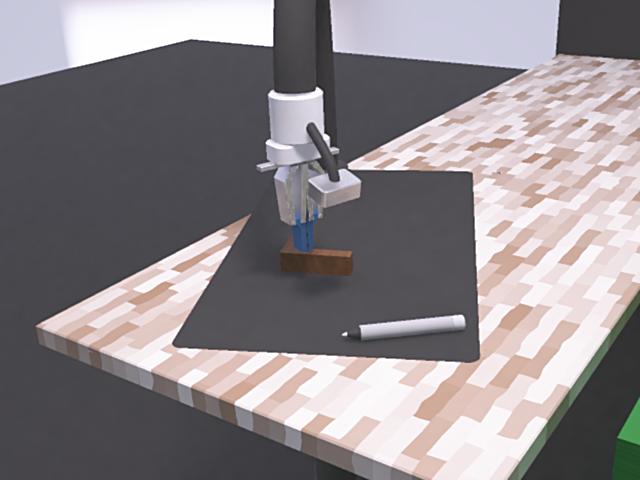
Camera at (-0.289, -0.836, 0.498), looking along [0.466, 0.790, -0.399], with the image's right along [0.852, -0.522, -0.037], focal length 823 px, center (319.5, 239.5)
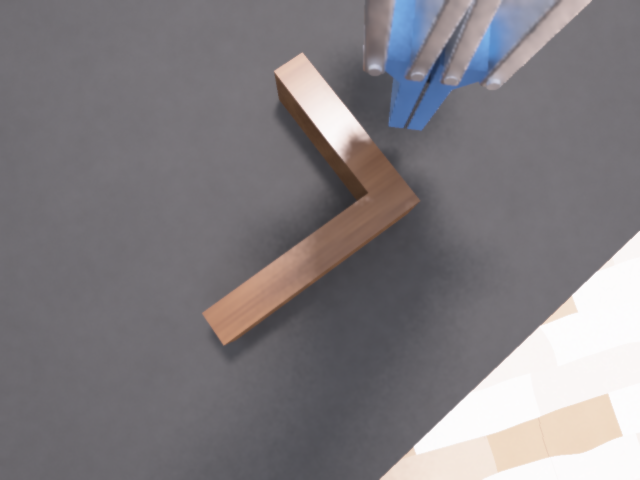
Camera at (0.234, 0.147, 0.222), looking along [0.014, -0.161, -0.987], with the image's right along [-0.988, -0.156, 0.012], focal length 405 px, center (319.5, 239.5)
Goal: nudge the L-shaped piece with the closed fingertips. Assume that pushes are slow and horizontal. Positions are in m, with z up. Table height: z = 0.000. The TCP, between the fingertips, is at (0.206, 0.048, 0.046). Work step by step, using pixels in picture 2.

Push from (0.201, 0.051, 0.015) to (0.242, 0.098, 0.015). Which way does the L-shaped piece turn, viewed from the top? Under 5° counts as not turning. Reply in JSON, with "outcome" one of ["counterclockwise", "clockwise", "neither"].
Center of mass: (322, 205)
Path: (402, 139) to (314, 211)
The line of the push goes through the center of mass.
That leaves almost no lever to turn it.
Answer: {"outcome": "neither"}
